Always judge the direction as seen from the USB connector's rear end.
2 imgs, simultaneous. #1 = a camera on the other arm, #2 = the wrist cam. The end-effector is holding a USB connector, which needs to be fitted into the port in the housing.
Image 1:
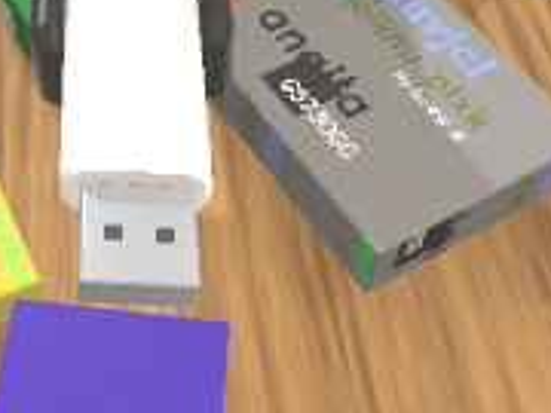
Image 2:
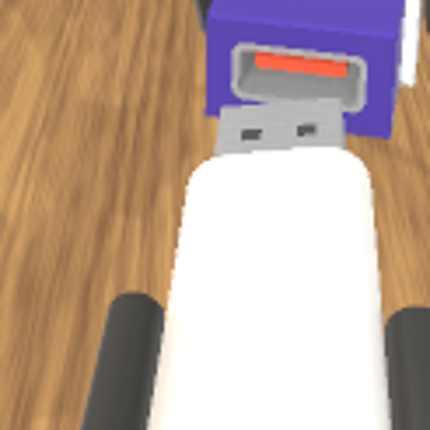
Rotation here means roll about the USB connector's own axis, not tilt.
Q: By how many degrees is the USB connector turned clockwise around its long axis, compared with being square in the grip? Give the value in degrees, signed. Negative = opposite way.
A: -9

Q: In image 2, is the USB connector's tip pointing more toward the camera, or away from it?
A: away

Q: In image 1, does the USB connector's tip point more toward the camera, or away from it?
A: toward

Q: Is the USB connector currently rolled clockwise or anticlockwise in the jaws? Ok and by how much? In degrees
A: 9 degrees anticlockwise
